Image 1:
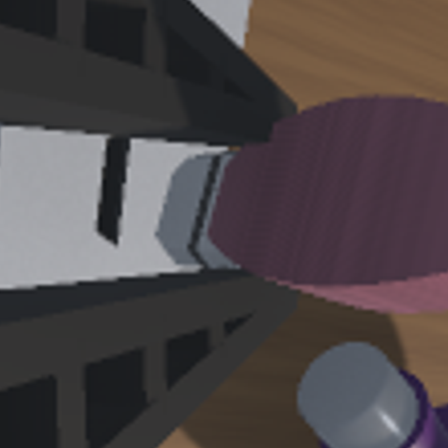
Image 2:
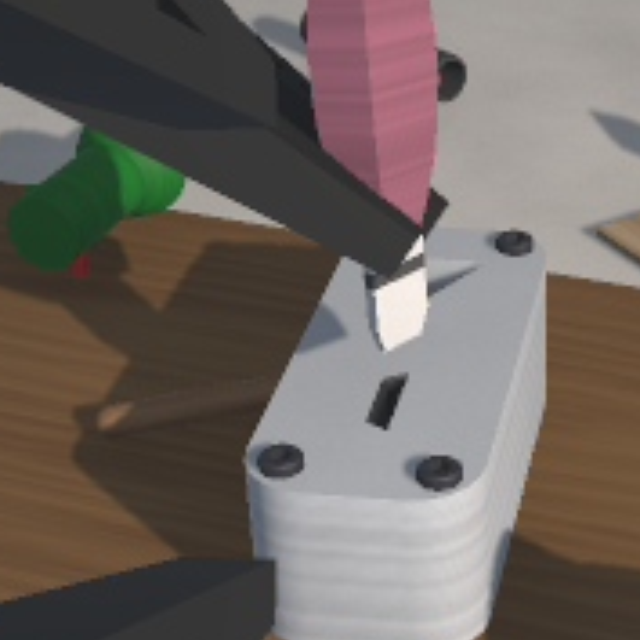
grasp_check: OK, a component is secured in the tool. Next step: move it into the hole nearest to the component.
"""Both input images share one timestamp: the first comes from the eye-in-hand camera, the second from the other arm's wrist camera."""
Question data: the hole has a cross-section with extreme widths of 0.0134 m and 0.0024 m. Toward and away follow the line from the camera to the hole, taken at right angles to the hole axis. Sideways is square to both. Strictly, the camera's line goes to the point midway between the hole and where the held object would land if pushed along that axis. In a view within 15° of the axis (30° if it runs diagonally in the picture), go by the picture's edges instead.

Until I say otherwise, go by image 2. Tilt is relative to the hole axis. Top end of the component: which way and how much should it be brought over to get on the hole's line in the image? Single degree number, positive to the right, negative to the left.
2°
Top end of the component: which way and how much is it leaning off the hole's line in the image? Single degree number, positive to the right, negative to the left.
-2°
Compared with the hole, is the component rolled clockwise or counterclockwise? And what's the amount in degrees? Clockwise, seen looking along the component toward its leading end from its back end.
clockwise, 18 deg
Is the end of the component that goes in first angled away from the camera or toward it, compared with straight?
toward
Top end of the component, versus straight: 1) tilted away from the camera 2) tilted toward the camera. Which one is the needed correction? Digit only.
2
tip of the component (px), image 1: [169, 205]
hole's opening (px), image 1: [112, 186]
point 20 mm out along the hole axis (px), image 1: [207, 230]
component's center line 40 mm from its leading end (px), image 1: [391, 205]
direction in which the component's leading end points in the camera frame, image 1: [-0.71, 0.00, 0.70]
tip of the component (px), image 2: [398, 342]
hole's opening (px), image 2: [386, 400]
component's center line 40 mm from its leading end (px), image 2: [372, 41]
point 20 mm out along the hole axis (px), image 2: [379, 271]
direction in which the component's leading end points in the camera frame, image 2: [0.05, 0.96, 0.28]
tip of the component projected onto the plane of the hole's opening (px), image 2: [401, 401]
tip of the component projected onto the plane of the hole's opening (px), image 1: [127, 186]
